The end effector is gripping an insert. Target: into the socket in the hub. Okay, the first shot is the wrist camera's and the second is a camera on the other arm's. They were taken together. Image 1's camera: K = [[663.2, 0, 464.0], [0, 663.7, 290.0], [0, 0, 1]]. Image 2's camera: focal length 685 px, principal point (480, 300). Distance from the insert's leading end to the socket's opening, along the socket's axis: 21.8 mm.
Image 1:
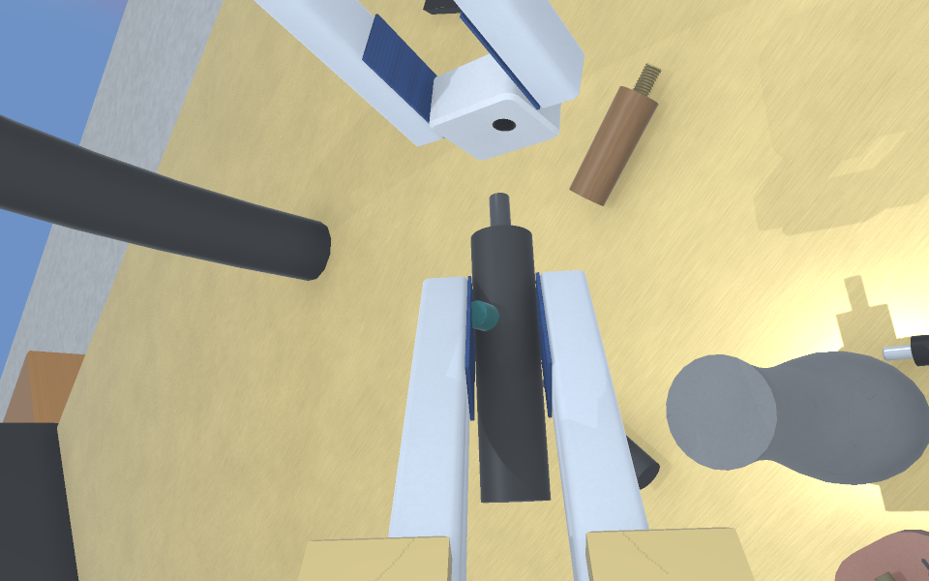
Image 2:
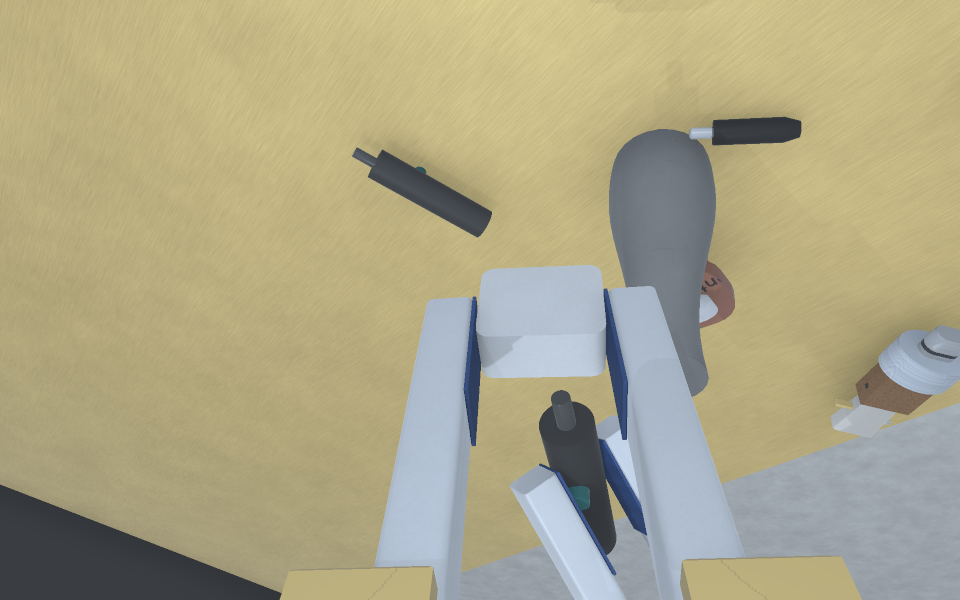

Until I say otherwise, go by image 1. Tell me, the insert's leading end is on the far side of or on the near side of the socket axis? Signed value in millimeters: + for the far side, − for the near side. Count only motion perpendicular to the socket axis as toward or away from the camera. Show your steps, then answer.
Image 1: tip at (499, 197), socket at (504, 125)
Image 2: tip at (560, 397), socket at (562, 347)
Let g be the gap along the axis, d the offset away from image 1's camera, and s the offset to the right in image 1
s ≈ 0.0 mm
In image 1 it looks 19.8 mm out along the axis: 0.86 g + 0.51 d = 19.8
In image 2 it looks 14.4 mm out along the axis: 0.71 g - 0.56 d - 0.43 s = 14.4
Solving: g = 21.8 mm, d = 2.0 mm
Answer: +2.0
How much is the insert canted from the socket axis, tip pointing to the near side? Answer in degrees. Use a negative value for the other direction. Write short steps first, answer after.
Tip at (499, 197)
50 mm back along its center line: (508, 371)
If it were straight, that would be at (486, 372)
The difference has a component of 1.3 px to the near side
At about 0.64 px/mm, that's 1.3 / 0.64 = 2.0 mm
Its rear end leans asin(2.0 / 50) = 2° that way, so its tip points to the far side
Answer: -2
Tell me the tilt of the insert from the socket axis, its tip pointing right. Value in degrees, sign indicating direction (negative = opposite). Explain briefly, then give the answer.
Tip at (499, 197)
50 mm back along its center line: (508, 371)
If it were straight, that would be at (486, 372)
The difference has a component of 21.9 px right
At about 3.86 px/mm, that's 21.9 / 3.86 = 5.7 mm
Its rear end leans asin(5.7 / 50) = 7° that way, so its tip points left
Answer: -7
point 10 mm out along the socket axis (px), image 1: (501, 156)
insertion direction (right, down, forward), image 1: [0.08, -0.96, 0.28]
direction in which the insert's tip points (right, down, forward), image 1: [-0.03, -0.95, 0.32]
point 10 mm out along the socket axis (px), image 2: (563, 373)
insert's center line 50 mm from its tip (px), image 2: (582, 490)
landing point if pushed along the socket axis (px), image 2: (557, 343)
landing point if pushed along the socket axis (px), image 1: (504, 128)
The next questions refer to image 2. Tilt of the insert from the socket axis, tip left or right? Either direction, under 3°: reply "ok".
left
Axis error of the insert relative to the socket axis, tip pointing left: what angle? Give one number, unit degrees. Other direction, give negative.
+7
